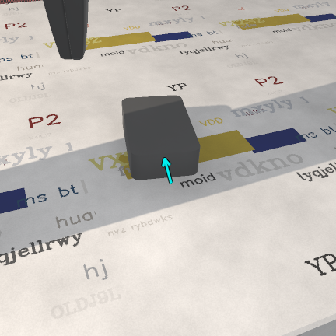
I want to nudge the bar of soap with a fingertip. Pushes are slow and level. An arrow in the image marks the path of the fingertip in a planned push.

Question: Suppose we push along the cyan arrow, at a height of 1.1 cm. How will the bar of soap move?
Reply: It slides along with almost no turn.
